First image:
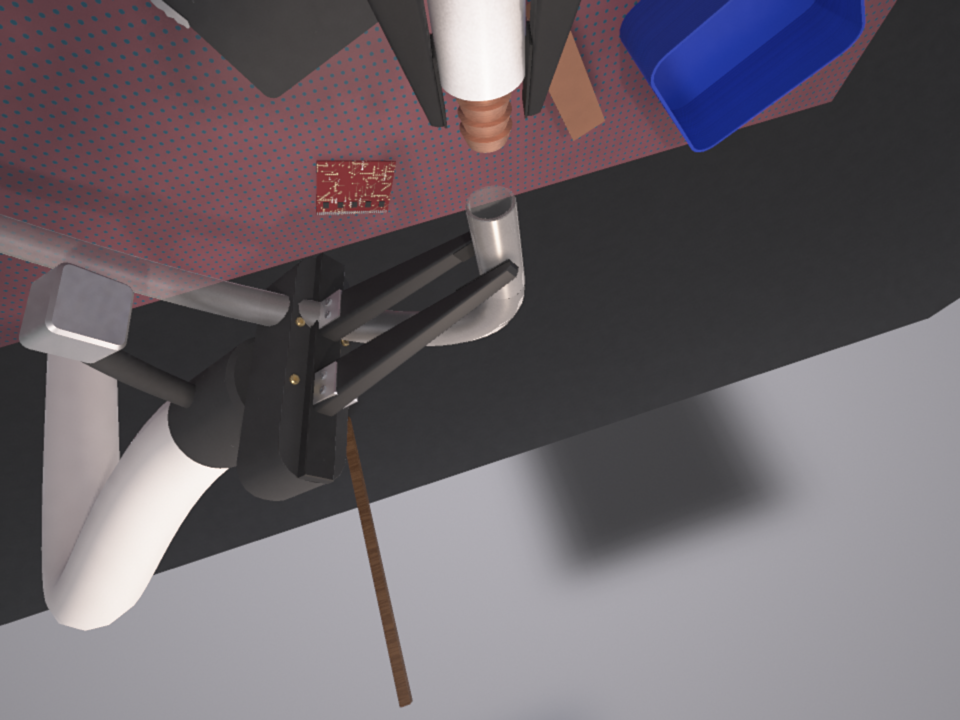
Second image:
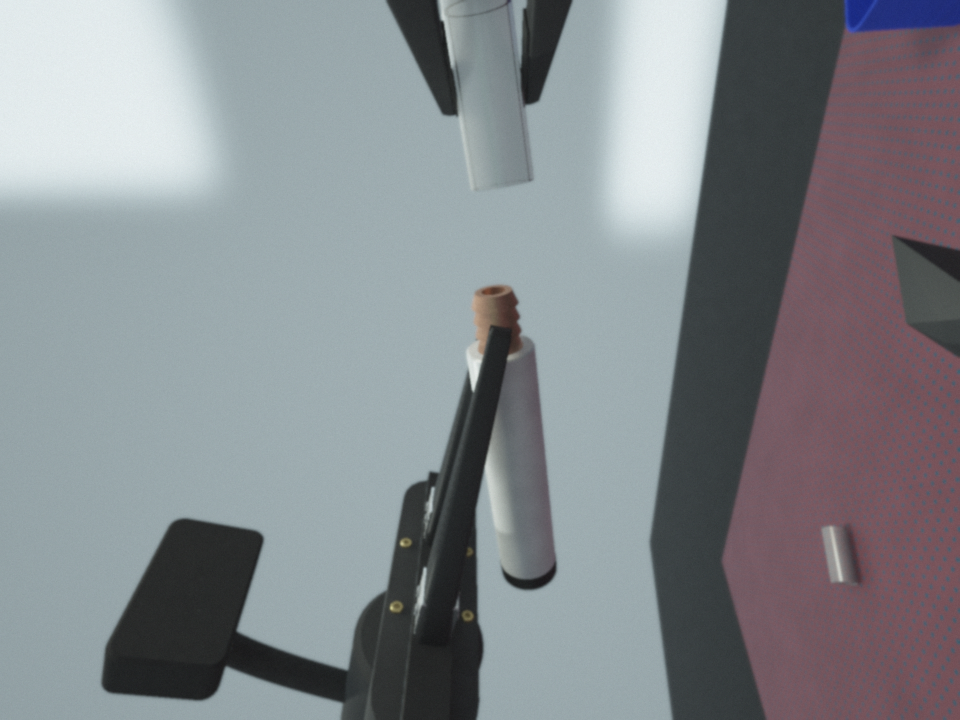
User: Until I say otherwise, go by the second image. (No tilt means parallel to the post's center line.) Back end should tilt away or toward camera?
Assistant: toward

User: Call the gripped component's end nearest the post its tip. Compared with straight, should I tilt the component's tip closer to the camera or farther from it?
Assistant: Farther from the camera.

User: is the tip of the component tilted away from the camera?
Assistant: no

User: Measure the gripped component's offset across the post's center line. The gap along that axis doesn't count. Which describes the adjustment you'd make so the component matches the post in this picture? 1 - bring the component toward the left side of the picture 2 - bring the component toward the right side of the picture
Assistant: 1

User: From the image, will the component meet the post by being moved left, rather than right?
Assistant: Yes

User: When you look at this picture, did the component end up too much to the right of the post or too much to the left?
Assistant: right

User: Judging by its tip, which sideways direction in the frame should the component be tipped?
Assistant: Left

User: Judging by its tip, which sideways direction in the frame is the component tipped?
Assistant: Right

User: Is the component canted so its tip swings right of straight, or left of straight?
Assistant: Right
